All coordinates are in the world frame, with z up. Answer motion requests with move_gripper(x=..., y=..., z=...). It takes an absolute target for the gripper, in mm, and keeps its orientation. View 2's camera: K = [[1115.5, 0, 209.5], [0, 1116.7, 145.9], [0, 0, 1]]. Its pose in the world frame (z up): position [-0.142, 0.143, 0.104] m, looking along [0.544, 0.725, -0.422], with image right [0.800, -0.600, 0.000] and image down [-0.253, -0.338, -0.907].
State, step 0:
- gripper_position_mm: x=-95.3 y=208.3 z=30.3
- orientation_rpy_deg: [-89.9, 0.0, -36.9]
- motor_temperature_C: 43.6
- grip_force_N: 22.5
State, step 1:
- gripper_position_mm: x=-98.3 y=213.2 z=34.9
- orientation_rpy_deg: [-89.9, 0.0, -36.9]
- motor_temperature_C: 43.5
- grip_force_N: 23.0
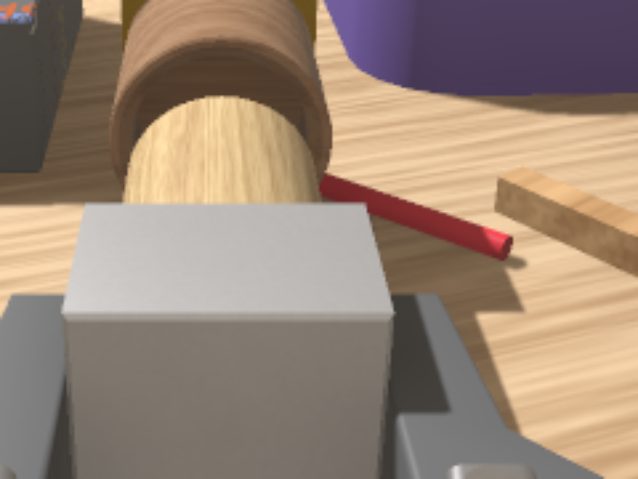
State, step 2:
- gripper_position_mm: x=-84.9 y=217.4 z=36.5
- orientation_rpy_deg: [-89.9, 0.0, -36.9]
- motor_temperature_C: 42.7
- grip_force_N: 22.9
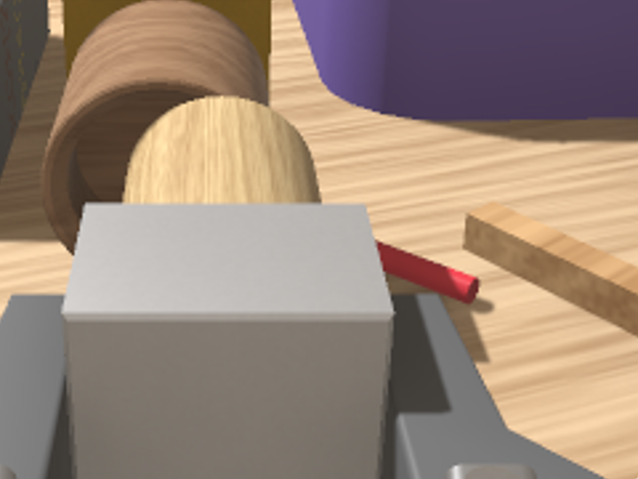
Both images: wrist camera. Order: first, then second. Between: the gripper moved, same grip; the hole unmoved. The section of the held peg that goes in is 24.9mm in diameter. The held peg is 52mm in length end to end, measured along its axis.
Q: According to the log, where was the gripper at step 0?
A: x=-95.3 y=208.3 z=30.3
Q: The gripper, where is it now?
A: x=-84.9 y=217.4 z=36.5
